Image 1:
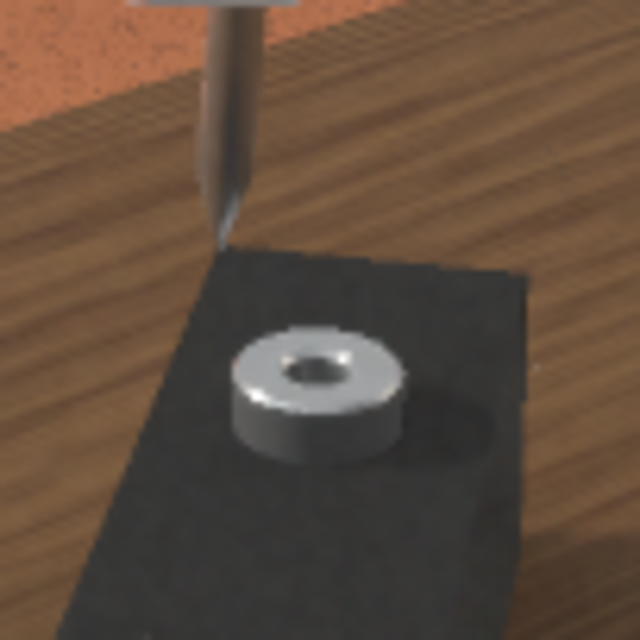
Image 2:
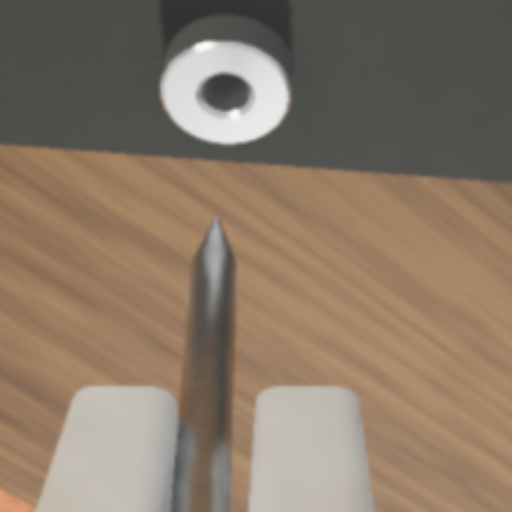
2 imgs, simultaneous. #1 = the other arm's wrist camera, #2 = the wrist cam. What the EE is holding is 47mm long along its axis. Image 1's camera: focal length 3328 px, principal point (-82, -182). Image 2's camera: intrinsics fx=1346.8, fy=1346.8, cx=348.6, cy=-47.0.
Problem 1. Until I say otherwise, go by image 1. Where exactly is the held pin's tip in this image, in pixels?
(219, 244)
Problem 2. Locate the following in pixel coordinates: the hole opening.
(317, 367)
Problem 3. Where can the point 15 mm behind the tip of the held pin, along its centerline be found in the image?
(232, 82)
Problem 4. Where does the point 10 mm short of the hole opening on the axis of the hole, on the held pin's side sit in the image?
(318, 258)
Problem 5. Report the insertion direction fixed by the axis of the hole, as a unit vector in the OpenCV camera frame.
[0.03, 0.94, 0.33]
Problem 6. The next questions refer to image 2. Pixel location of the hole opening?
(225, 95)
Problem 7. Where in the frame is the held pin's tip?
(216, 220)
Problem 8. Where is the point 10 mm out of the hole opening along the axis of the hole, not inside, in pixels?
(218, 158)
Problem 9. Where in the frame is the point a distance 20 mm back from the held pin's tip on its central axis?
(208, 364)
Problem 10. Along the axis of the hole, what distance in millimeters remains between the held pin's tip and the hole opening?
10.5 mm
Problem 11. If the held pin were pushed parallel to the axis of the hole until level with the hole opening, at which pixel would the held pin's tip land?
(224, 153)
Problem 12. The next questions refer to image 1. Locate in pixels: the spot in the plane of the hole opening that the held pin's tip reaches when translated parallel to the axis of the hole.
(219, 358)
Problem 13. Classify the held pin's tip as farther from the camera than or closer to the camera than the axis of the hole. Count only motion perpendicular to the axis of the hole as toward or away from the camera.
farther
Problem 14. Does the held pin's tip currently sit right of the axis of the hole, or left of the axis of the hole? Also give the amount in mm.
8.1 mm left
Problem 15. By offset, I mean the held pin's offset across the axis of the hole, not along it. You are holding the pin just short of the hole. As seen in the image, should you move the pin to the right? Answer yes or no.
Yes
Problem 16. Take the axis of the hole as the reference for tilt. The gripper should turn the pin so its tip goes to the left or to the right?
So the tip goes to the right.
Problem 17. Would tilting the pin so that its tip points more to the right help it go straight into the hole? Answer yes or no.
yes
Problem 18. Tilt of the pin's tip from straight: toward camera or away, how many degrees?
Away, 3°
